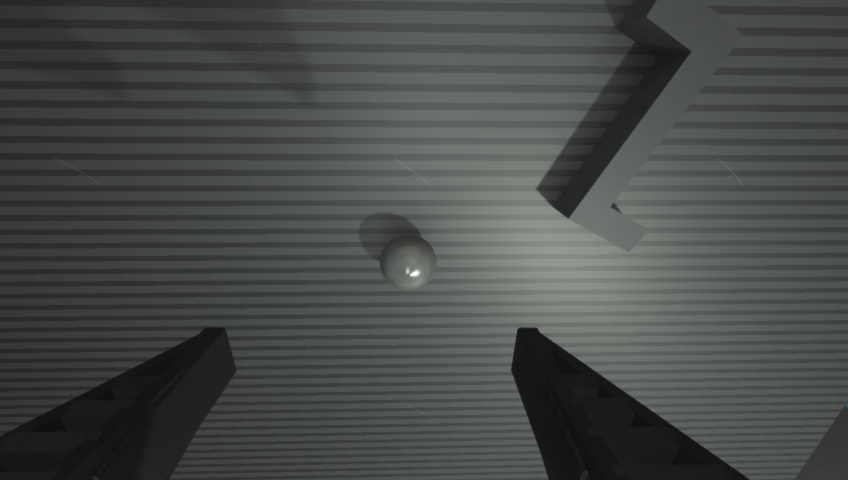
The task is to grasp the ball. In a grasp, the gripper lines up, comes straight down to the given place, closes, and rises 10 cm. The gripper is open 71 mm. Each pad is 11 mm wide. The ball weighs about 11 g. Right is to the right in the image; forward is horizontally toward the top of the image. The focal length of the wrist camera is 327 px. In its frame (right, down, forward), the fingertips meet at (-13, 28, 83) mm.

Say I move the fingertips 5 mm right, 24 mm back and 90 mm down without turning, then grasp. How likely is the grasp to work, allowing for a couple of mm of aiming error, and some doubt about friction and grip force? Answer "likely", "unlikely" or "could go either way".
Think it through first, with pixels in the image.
Open fingertips: (339, 269) and (472, 269)
Their height above the table: 30 mm
Way in: clear.
The fingers overlap it by 3 mm from their tips.
They meet a corner or a slope.
That's too steep for friction to hold.
Answer: unlikely

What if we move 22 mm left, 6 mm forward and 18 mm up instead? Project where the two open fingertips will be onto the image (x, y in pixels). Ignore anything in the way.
(59, 388) and (428, 387)

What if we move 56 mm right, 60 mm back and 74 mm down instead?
(435, 341) and (566, 341)

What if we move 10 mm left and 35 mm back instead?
(224, 445) and (467, 443)

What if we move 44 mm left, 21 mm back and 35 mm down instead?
(175, 330) and (367, 330)

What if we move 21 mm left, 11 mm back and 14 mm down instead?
(195, 348) and (430, 348)
